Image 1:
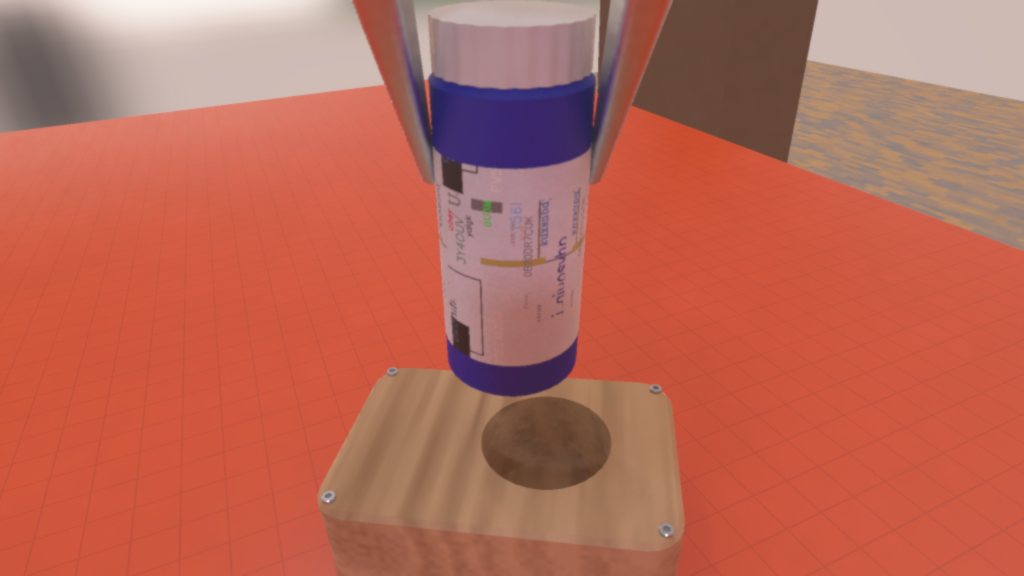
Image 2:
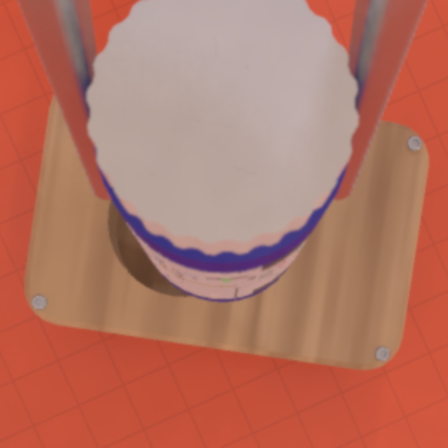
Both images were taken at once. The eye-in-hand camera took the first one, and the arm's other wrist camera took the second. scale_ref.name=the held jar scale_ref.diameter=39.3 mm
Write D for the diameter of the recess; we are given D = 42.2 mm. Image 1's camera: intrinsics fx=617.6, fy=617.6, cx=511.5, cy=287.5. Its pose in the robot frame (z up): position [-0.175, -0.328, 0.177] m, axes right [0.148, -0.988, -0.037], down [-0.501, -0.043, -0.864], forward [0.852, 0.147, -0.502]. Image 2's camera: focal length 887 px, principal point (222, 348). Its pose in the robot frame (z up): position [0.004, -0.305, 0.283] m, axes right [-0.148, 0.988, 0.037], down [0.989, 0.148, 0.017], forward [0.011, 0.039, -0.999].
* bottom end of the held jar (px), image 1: (511, 357)
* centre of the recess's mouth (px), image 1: (545, 439)
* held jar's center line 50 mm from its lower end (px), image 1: (511, 208)
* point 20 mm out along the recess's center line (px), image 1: (545, 391)
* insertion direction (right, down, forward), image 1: [0.04, 0.86, 0.50]
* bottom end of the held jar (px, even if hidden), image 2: (222, 223)
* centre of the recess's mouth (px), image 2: (183, 221)
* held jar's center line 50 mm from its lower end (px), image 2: (222, 181)
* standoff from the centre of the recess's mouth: 30.0 mm
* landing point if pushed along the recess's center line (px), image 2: (218, 236)
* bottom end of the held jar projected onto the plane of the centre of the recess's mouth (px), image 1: (515, 430)
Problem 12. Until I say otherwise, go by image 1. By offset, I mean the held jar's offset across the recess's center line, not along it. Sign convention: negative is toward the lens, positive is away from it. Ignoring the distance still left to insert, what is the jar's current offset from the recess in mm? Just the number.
4.2
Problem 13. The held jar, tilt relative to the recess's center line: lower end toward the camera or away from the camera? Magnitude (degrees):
away, 2°
